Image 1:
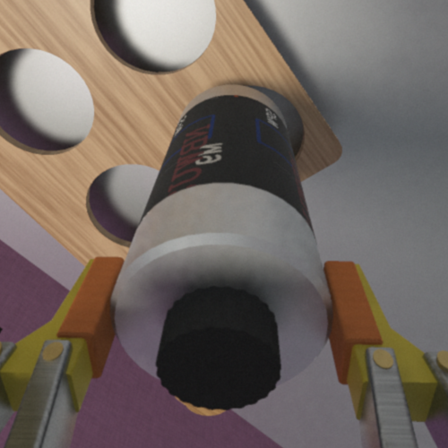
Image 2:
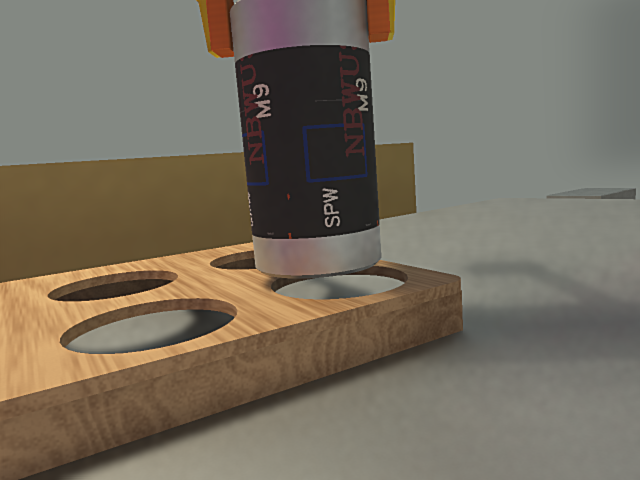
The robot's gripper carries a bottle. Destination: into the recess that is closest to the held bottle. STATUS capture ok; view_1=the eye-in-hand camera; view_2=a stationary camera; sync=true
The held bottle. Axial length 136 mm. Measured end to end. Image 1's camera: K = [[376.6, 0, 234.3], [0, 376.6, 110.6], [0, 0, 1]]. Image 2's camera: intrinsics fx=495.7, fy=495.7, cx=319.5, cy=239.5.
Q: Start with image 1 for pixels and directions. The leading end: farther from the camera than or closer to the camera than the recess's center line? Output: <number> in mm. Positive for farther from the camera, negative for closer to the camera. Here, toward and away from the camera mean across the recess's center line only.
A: -5.7
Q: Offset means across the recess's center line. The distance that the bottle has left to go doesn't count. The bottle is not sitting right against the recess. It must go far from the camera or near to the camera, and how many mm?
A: Far from the camera, by 5.7 mm.
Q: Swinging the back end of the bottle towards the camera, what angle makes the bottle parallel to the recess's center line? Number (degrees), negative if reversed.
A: 0
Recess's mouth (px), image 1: [248, 138]
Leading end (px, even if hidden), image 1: [232, 135]
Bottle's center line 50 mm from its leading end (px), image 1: [229, 182]
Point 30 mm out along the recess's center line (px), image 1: [249, 162]
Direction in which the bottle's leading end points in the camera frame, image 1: [0.02, -0.38, 0.92]
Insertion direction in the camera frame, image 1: [0.02, -0.37, 0.93]
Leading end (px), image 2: [318, 263]
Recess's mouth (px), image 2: [338, 280]
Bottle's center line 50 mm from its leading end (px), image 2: [310, 165]
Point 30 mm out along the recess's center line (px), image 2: [334, 220]
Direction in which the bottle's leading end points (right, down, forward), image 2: [0.08, 0.98, 0.16]
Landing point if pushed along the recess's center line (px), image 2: [319, 278]
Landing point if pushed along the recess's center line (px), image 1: [232, 129]
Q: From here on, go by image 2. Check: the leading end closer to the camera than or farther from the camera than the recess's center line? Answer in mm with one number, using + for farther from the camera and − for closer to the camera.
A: 6.5
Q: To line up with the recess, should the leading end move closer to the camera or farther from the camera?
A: Closer
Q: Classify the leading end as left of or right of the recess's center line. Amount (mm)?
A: Left, 9.6 mm
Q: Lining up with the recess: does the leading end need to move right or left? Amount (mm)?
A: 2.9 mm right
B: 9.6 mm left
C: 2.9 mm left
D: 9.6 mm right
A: D
